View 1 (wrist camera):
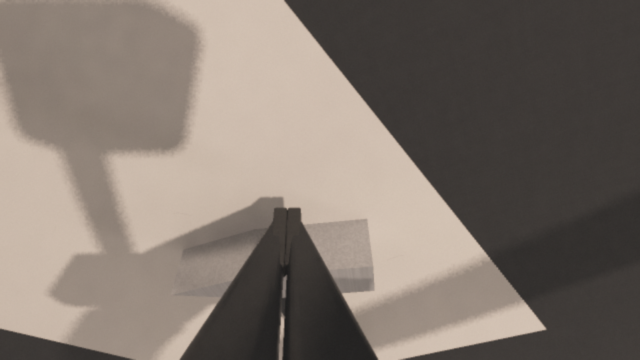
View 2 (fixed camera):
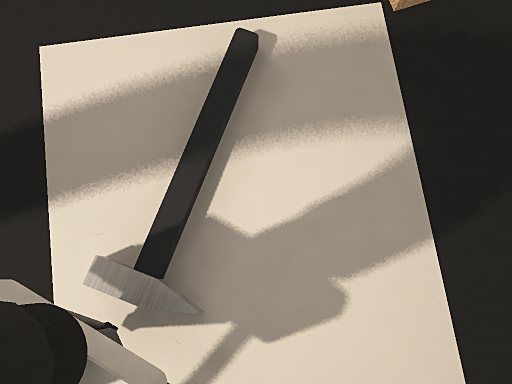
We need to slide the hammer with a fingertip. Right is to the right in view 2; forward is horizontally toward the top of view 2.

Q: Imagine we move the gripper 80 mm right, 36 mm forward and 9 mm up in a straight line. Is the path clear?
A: No.
